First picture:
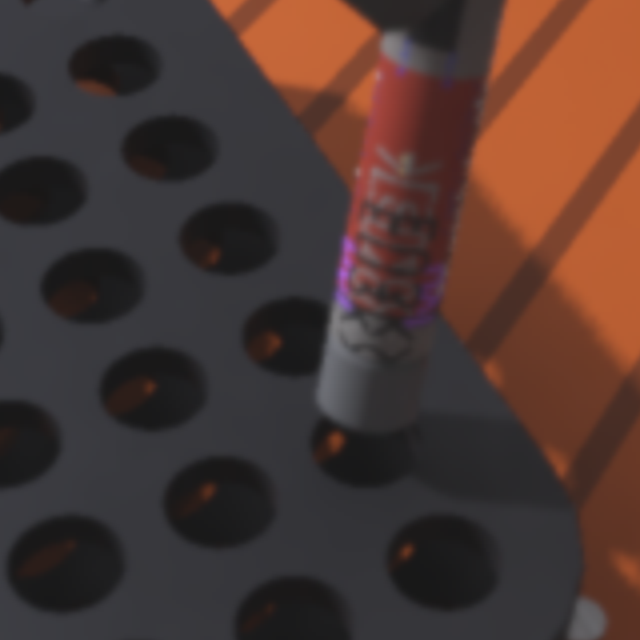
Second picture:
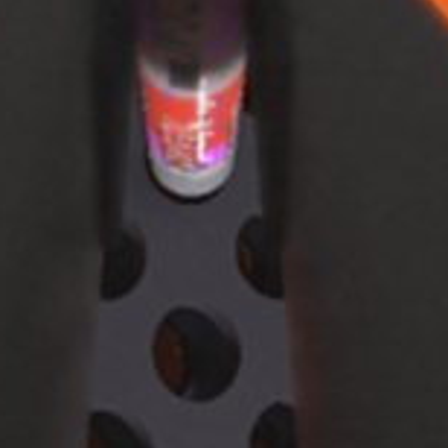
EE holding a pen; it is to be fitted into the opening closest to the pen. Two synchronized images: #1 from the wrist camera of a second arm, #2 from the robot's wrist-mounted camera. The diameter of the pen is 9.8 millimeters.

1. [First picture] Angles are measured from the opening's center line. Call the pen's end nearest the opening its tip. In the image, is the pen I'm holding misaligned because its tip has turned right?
No
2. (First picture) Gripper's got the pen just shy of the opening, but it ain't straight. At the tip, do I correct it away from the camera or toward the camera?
Away
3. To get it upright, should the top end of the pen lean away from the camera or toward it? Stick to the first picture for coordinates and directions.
toward
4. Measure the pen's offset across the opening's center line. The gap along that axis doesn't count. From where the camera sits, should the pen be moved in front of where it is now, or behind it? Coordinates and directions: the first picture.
in front
